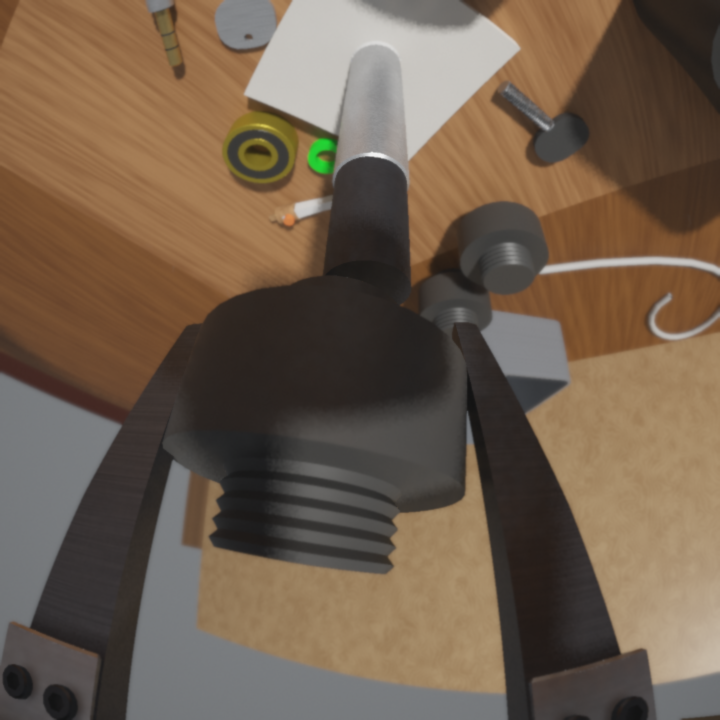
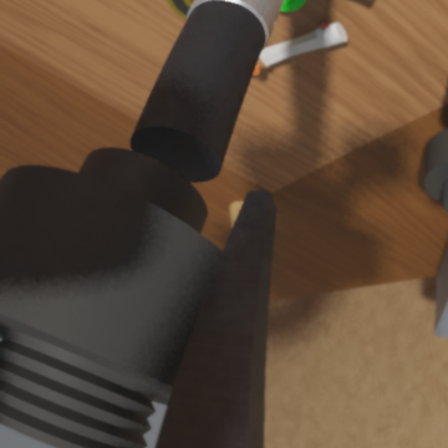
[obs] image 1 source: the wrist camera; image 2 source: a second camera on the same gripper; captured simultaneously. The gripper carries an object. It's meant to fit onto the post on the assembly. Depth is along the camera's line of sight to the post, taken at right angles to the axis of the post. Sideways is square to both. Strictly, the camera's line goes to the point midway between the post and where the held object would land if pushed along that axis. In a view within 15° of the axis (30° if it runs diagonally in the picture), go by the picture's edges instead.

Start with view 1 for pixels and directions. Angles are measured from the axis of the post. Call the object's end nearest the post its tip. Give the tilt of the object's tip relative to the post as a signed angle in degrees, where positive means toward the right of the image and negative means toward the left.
+4°

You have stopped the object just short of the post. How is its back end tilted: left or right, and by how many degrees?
Left, 4°

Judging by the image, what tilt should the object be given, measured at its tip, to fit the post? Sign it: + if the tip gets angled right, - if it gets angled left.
-4°

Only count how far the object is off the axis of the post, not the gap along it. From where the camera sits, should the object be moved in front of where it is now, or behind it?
in front

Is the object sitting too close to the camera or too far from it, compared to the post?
Too far

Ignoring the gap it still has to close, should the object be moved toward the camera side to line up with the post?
Yes

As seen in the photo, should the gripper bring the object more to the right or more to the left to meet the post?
It should bring it more to the right.

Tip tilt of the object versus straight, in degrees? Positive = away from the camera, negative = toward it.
+4°

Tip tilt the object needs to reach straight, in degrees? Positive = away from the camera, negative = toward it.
-4°
